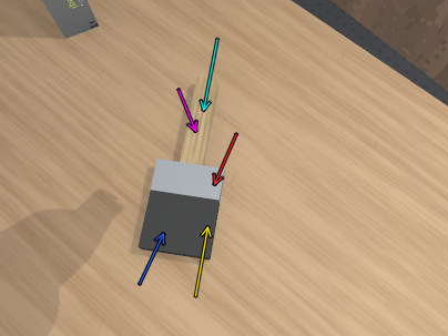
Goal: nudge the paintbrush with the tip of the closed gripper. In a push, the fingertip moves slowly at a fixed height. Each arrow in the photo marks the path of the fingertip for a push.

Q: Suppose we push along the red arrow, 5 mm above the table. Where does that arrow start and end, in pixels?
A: From [236, 134] to [214, 184]

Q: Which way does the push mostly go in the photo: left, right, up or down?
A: down

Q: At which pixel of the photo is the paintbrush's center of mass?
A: [189, 178]

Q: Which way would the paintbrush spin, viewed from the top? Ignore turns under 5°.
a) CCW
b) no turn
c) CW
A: c
